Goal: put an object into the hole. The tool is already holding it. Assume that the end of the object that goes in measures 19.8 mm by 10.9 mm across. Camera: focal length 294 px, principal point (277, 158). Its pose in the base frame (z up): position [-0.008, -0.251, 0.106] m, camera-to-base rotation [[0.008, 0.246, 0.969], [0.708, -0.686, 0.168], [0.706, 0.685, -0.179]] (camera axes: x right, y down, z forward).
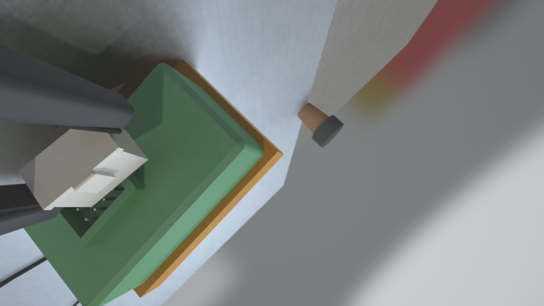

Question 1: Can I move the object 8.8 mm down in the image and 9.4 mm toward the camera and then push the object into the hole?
No. That move goes the wrong way. Swing the object's tail end 6° down in the image and 6° away from the camera, pivoting on its leading end. Twist it 5° counterclockwise, as seen from its tail end. Move the object 8.8 mm down in the image and 9.4 mm away from the camera. Then push it straight in.

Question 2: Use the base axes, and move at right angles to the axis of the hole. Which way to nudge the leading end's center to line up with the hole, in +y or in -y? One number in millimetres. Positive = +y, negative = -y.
-12.4

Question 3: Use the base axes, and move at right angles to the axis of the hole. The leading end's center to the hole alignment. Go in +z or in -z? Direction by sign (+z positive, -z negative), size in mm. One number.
-0.3

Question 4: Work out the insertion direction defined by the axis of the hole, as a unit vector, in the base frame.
[0.97, 0.25, 0.00]

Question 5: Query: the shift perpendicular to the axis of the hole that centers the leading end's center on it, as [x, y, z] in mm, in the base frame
[3.2, -12.4, -0.3]

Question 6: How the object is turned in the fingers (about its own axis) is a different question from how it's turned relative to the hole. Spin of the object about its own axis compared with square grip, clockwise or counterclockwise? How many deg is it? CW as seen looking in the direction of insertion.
5° clockwise

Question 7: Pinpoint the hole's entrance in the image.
(91, 199)

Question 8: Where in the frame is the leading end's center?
(109, 168)

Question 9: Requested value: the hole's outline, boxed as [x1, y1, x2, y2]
[58, 161, 125, 238]

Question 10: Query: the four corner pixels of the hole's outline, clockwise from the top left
(101, 161), (125, 188), (80, 238), (58, 210)

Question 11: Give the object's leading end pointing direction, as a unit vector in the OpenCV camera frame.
[0.08, 0.17, 0.98]

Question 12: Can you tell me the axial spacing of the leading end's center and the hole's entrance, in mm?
3.9

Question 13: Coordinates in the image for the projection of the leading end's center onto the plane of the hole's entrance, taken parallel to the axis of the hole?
(119, 168)

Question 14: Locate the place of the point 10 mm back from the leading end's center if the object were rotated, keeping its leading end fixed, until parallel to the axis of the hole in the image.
(79, 166)

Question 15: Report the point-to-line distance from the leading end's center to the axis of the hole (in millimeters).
12.8
